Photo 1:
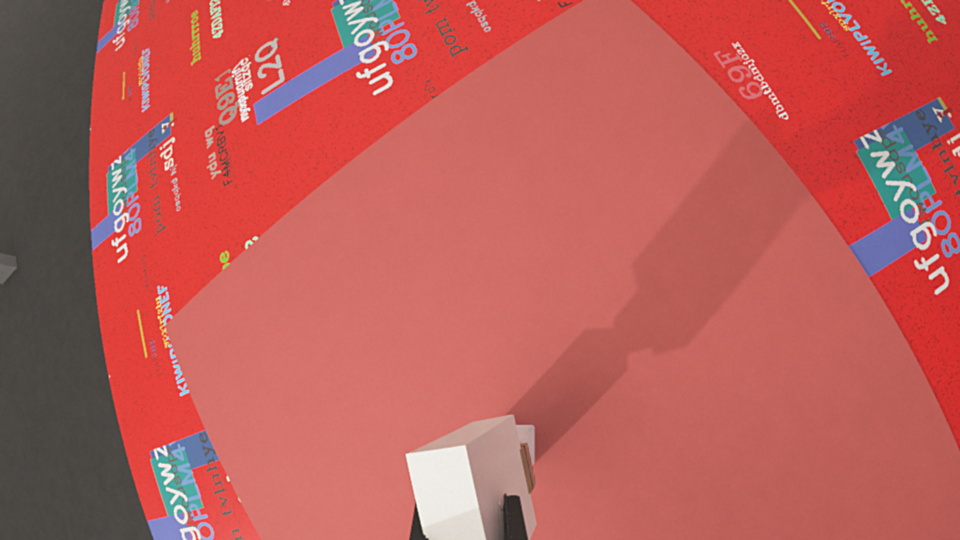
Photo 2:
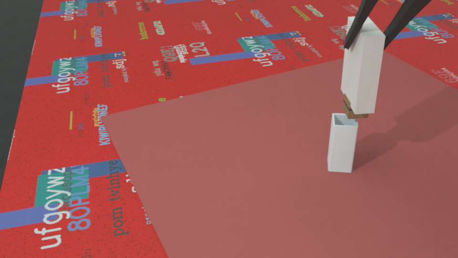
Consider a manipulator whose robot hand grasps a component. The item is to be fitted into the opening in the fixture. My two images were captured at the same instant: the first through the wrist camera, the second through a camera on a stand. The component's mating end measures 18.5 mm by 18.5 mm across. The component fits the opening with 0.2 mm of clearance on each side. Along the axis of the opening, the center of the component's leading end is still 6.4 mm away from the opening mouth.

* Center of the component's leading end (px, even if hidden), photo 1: (511,466)
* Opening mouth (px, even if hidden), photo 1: (494,465)
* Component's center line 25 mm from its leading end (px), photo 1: (499,480)
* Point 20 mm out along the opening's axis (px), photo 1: (484,475)
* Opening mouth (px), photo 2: (345,119)
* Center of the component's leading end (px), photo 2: (355,113)
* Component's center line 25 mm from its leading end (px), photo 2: (358,89)
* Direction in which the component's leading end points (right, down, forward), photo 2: [0.03, 0.84, 0.54]
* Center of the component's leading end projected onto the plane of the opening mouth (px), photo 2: (354,119)
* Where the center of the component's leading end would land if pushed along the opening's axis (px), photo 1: (513,463)
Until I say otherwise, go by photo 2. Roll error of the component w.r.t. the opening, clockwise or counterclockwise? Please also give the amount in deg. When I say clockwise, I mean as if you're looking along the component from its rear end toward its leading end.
12° counterclockwise
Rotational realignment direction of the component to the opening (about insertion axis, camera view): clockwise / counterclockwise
clockwise
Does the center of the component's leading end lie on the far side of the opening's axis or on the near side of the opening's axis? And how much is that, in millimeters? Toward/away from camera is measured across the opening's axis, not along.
2.4 mm to the far side
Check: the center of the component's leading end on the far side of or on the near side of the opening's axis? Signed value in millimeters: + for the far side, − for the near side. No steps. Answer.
+2.4
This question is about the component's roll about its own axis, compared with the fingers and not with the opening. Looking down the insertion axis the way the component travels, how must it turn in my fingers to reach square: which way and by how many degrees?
Clockwise, 12 degrees
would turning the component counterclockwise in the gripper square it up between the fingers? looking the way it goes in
no
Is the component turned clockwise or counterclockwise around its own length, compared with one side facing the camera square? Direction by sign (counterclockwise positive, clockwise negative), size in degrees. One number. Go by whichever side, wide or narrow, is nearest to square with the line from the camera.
+20
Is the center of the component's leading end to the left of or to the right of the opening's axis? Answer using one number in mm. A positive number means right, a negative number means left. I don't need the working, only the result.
+8.2
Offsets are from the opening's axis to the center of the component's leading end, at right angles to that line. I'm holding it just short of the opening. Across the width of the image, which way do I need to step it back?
To the left.
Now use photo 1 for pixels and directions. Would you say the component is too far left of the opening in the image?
No
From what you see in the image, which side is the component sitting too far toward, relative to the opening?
The right
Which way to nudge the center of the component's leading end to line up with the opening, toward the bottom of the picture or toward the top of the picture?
Down
